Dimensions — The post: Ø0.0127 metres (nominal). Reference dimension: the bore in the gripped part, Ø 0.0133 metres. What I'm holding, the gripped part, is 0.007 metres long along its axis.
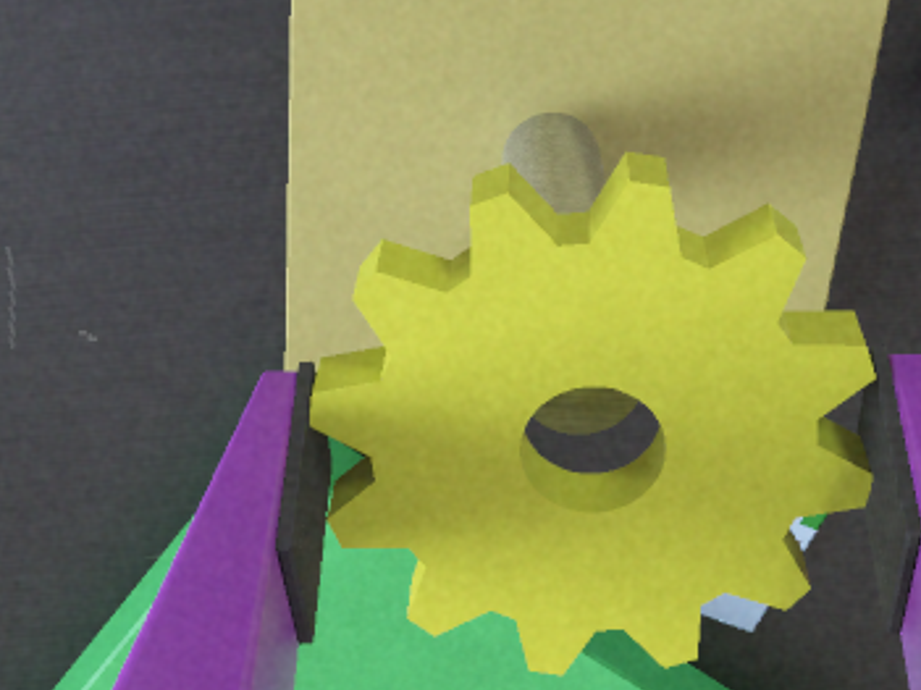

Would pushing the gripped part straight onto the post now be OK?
No. Tilt the gripped part's back end 3° right, pivoting on its leading end. Shift the gripped part 1 mm left. Then guide it straight on.
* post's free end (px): (581, 379)
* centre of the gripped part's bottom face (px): (591, 413)
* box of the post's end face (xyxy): [517, 321, 645, 434]
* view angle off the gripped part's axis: 29°
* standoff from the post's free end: 8 mm
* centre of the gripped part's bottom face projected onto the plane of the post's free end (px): (585, 374)
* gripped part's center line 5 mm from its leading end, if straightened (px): (595, 440)
